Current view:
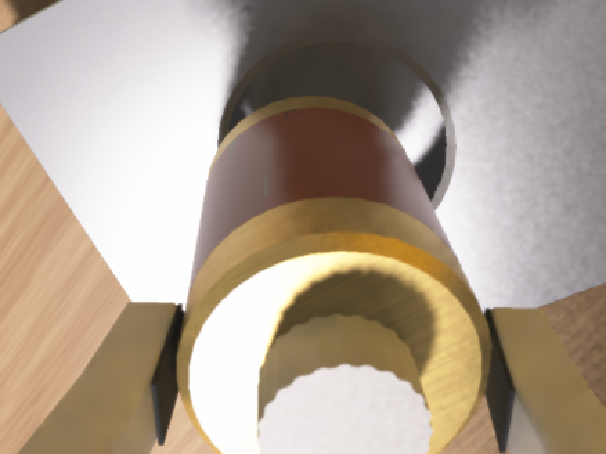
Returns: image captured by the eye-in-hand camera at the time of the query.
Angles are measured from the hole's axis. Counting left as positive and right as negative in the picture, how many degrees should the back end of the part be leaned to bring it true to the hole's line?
5°
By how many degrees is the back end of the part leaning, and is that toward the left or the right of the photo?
5°, toward the right.
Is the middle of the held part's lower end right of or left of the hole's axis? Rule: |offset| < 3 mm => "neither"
left
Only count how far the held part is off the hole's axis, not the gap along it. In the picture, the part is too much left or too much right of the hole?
Too much left
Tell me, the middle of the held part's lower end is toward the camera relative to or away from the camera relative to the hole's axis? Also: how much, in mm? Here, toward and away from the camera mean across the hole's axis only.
6 mm away
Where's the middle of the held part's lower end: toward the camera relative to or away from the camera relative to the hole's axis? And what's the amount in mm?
6 mm away
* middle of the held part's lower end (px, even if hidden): [310, 195]
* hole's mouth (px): [336, 155]
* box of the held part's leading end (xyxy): [215, 103, 404, 278]
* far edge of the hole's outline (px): [330, 254]
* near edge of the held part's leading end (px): [313, 102]
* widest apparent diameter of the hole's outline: 221 px
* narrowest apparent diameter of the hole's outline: 210 px
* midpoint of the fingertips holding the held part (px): [332, 334]
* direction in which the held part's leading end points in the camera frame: [-0.06, -0.48, 0.88]
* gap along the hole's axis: 11 mm
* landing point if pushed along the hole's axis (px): [311, 178]
